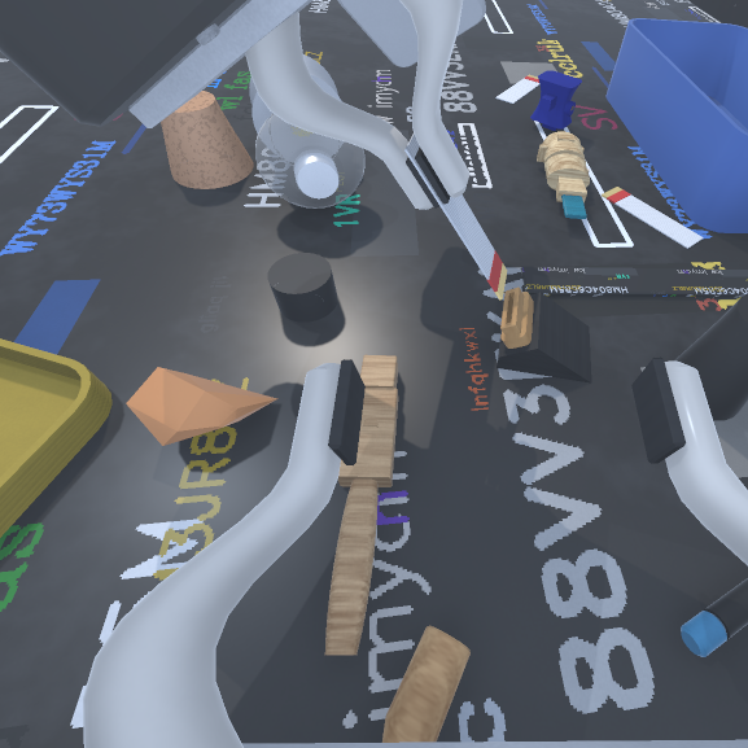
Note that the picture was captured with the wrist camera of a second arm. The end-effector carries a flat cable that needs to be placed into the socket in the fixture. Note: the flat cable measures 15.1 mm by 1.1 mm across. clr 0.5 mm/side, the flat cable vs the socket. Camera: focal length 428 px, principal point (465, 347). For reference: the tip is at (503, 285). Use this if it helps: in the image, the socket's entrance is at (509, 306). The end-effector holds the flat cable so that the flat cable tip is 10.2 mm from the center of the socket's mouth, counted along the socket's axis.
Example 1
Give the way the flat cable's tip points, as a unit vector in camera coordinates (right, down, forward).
[0.48, 0.60, 0.63]
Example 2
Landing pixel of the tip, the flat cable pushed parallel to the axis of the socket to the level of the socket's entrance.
(515, 303)
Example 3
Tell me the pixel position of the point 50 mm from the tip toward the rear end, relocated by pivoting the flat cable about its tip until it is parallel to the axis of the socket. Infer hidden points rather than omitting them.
(429, 163)
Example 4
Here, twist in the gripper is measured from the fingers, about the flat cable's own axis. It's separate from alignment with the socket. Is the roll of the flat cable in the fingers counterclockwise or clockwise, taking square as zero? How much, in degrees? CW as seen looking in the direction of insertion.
Clockwise, 2 deg
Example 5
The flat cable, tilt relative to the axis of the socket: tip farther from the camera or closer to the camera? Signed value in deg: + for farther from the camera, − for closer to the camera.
0
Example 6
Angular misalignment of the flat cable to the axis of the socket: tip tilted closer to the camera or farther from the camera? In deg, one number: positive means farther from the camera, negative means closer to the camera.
0
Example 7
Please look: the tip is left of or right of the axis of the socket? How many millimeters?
Right, 2.2 mm
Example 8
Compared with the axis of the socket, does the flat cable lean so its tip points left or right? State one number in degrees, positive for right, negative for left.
0
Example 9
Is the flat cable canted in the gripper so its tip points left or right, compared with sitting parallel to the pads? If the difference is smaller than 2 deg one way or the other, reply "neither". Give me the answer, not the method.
neither
